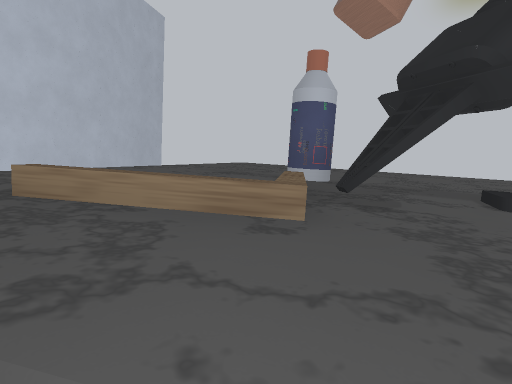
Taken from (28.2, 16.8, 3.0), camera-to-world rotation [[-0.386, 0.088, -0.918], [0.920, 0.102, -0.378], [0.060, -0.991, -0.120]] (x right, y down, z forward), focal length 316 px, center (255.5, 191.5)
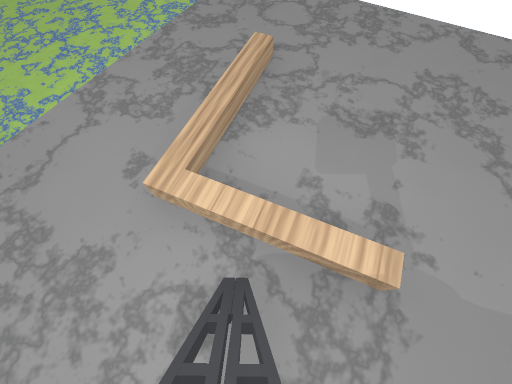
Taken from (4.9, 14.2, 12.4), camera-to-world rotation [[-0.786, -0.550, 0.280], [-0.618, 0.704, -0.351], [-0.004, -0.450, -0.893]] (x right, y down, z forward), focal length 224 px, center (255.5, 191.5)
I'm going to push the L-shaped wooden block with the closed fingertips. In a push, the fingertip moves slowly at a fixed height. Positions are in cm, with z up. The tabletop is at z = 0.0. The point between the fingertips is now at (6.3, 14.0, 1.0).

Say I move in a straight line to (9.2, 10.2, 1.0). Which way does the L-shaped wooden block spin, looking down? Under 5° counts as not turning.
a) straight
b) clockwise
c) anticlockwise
a

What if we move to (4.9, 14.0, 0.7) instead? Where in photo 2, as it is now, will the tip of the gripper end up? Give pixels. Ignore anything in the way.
(257, 301)

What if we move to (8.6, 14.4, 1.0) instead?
(195, 257)

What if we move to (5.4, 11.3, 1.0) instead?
(282, 247)
